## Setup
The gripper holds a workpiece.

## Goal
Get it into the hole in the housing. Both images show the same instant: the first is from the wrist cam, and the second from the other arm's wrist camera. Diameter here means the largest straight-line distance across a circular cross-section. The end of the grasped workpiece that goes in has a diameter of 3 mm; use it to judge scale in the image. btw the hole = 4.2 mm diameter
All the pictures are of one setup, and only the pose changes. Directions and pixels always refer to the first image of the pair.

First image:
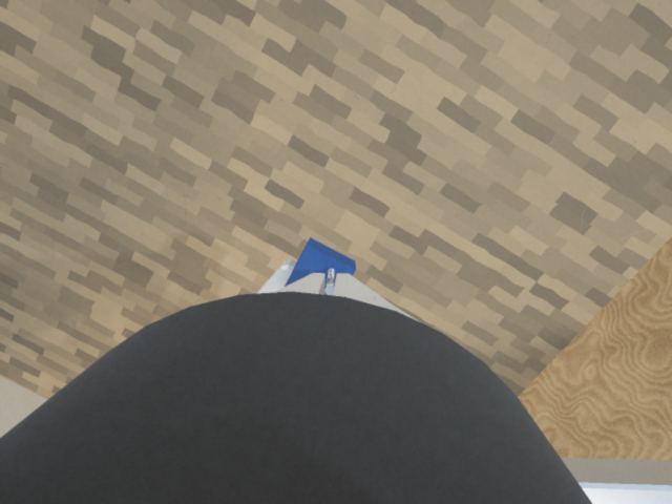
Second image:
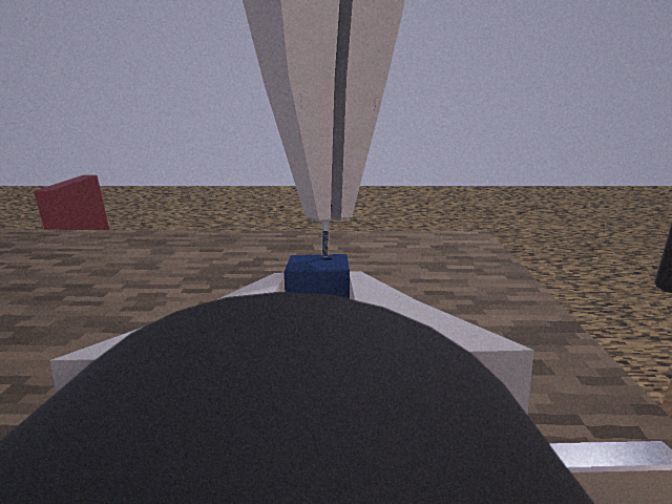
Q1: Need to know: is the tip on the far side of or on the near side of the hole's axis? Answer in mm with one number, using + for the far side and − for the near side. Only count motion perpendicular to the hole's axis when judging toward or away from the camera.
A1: -2.7
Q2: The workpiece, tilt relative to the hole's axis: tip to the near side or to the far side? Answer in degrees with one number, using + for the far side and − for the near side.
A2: -4
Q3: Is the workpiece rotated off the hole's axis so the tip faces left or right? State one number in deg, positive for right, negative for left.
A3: -2

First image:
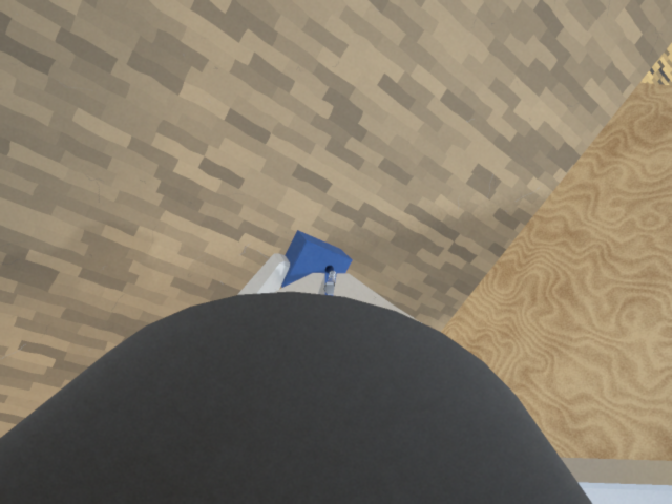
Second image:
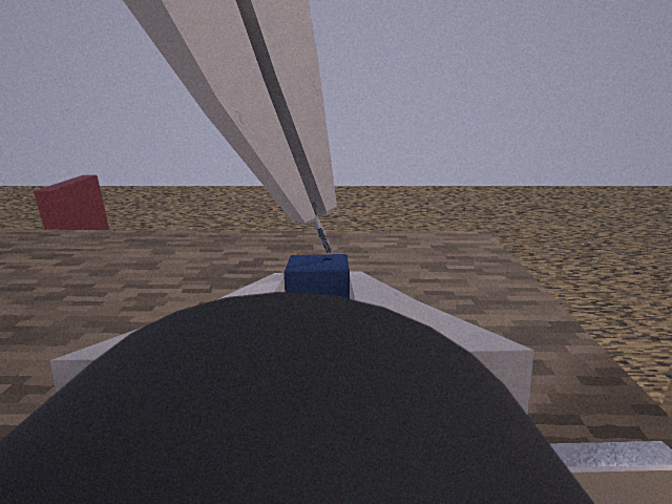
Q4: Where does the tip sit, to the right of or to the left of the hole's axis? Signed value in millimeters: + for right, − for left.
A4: 0.5
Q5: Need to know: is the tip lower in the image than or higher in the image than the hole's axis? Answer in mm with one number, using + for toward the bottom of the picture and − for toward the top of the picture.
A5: 0.9
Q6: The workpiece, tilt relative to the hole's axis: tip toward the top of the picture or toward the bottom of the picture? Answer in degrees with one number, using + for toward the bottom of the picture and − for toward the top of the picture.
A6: 7
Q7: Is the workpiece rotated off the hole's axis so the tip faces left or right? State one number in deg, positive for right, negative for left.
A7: 20

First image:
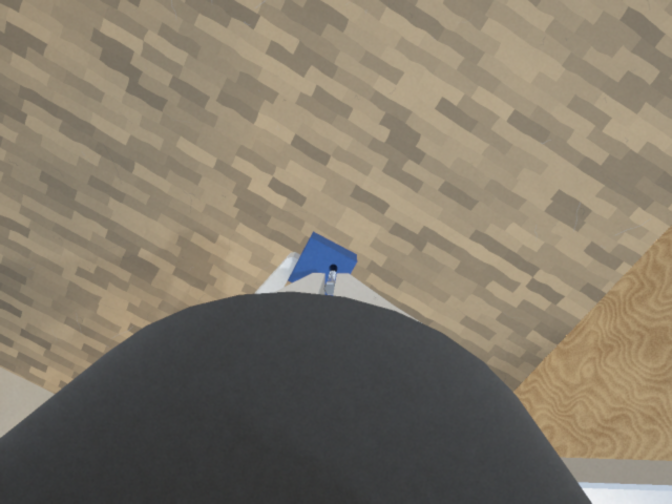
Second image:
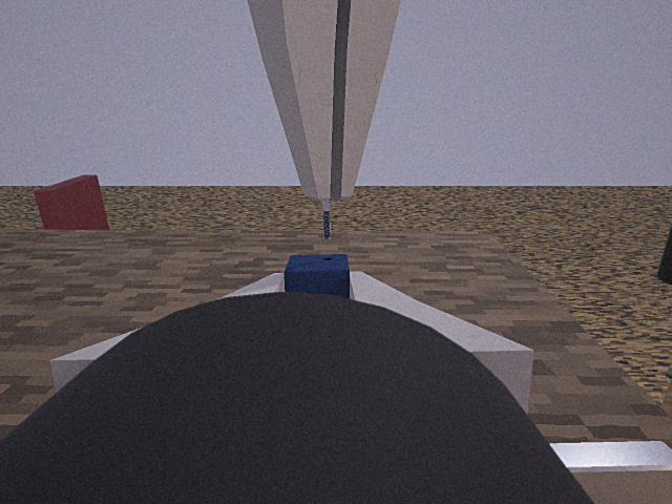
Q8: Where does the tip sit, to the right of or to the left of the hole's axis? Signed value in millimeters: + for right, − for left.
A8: 0.0
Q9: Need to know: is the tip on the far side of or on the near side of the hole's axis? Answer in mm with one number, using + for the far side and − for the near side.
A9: 0.0
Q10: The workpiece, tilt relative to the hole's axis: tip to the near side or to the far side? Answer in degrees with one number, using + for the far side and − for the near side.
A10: 0
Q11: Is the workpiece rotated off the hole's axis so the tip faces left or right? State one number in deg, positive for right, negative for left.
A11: 0

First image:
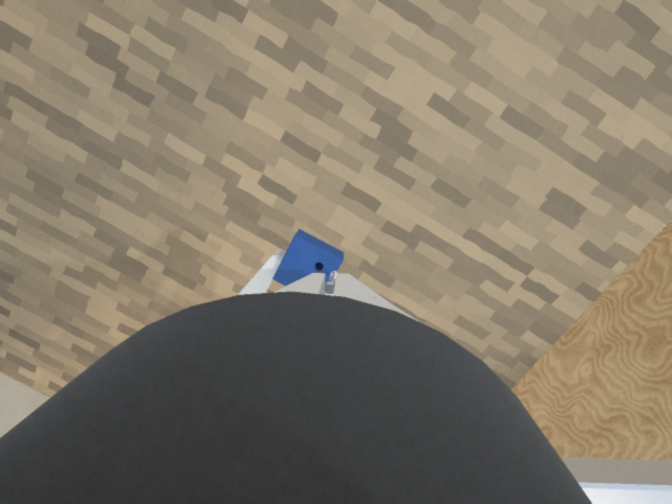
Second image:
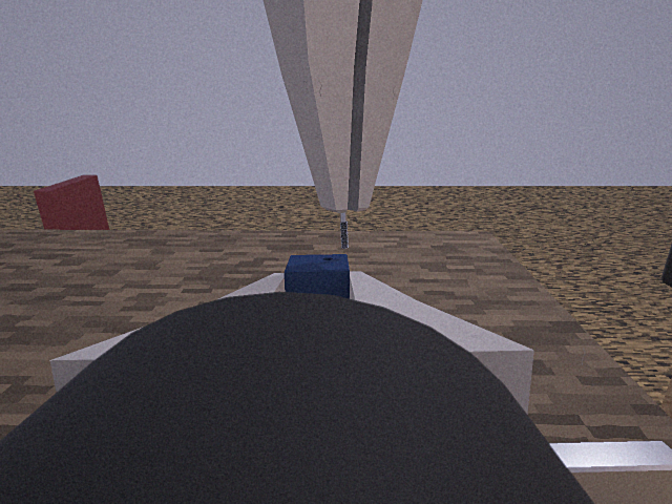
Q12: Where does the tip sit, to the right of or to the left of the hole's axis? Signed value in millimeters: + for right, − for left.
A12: 7.3
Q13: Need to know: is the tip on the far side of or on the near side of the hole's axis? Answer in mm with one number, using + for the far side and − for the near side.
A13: 0.6
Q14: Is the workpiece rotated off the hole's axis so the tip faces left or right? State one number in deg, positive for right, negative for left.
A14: 2

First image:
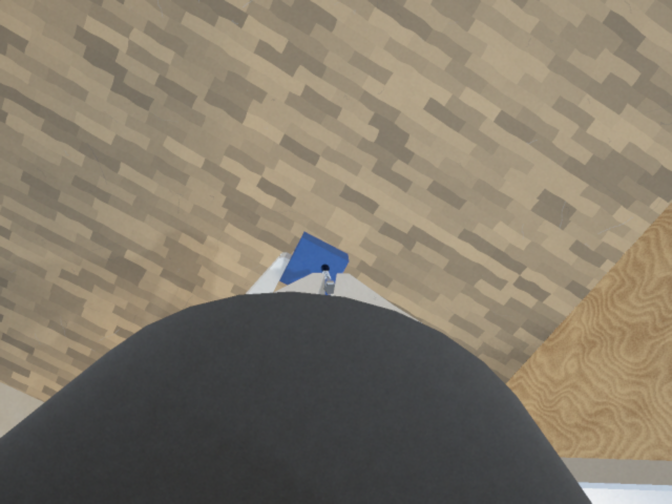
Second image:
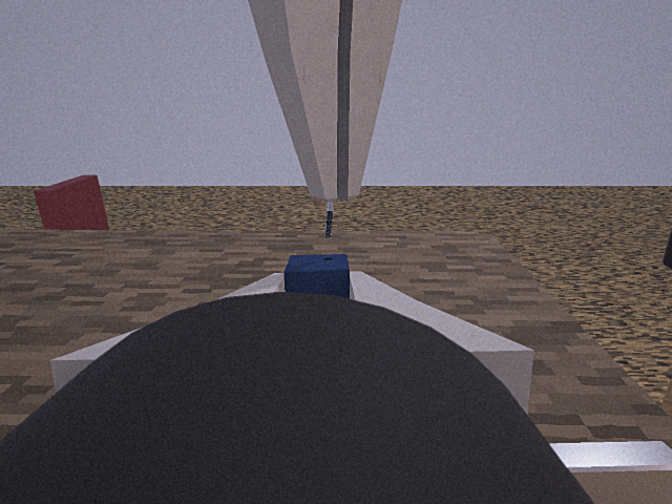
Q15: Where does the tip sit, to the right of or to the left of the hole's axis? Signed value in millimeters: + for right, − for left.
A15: 0.3
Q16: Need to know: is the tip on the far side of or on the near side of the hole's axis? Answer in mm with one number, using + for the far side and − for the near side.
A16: 0.0
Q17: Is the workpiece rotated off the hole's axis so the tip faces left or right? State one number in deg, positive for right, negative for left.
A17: -7
